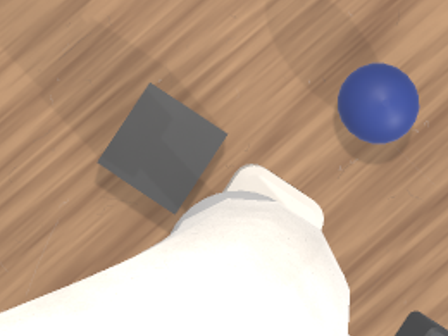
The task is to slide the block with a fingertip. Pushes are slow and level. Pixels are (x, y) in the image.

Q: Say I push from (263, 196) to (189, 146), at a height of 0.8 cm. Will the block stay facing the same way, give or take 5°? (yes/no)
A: no
